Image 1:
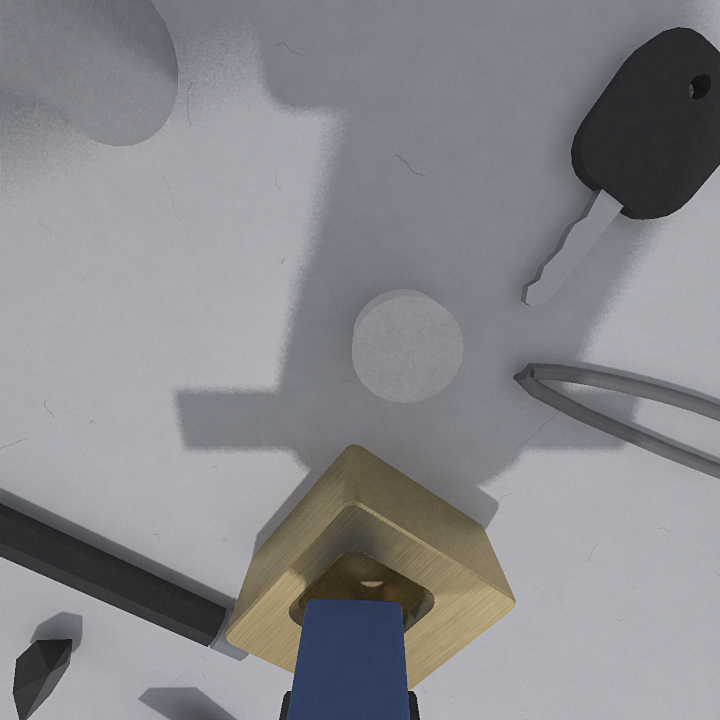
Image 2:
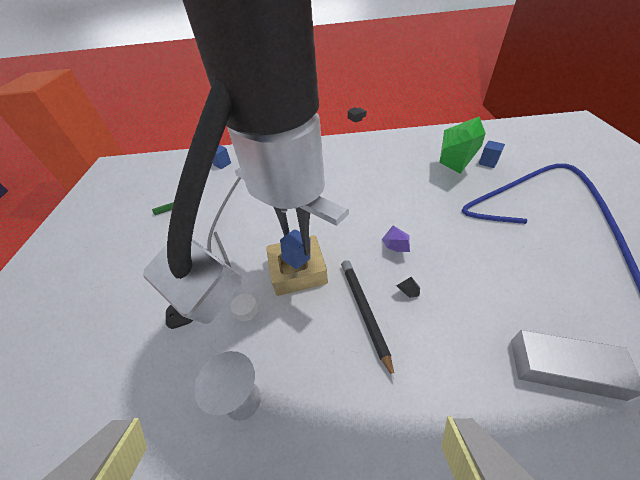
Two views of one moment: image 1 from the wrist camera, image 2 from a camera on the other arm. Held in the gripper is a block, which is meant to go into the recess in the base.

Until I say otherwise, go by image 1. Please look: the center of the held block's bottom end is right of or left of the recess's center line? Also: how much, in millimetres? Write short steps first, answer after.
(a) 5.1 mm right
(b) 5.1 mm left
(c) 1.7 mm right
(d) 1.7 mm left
Leading end at [354, 626], recess at [361, 607]
Gap along the axis ≈ 1.6 mm
Pushed straight in, it lands at [354, 618]
Its miss has a component of 6.9 px left
Scale that way ≈ 4.14 px/mm
Offset = 6.9 / 4.14 = 1.7 mm
Answer: d
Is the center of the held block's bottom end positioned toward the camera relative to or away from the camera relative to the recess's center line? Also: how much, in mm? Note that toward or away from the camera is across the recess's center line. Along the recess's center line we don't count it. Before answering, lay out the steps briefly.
Image 1: leading end at [354, 626], recess at [361, 607]
Image 2: leading end at [296, 258], recess at [292, 261]
Let g be the gap along the axis, d the offset away from image 1's camera, and s the offset to the right in image 1
s ≈ -1.7 mm
In image 1 it looks 3.6 mm out along the axis: 0.82 g + 0.57 d + 0.01 s = 3.6
In image 2 it looks 4.2 mm across the axis (right is positive): 0.8 d - 0.6 s = 4.2
Solving: g = 1.6 mm, d = 4.0 mm
Answer: 4.0 mm away
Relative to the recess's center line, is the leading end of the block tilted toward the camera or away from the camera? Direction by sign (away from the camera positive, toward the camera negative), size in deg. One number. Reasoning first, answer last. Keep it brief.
If it were straight, the block would be seen about 57° from end-on
It's seen about 63° from end-on
Its back end leans 63 - 57 = 6° away from the camera, so its leading end points toward the camera
Answer: -6
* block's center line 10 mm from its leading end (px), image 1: [351, 679]
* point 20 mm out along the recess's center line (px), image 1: [361, 718]
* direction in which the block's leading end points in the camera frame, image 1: [0.03, -0.42, 0.90]
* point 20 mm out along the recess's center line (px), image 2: [289, 248]
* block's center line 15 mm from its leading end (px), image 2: [295, 248]
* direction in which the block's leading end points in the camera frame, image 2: [-0.02, 0.73, 0.68]
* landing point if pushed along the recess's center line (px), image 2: [296, 259]
